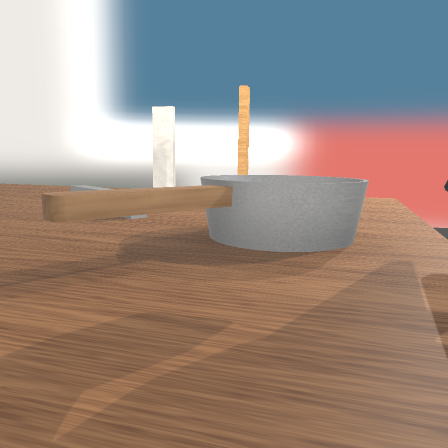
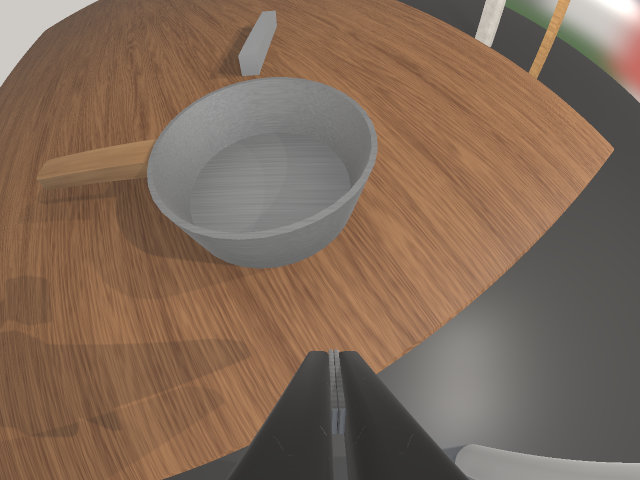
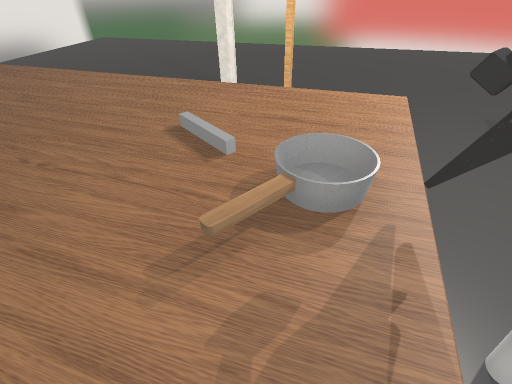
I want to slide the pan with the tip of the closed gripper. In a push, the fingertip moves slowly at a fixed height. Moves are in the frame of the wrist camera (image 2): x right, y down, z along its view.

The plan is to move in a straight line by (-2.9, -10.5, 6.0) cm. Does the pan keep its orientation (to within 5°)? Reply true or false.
false
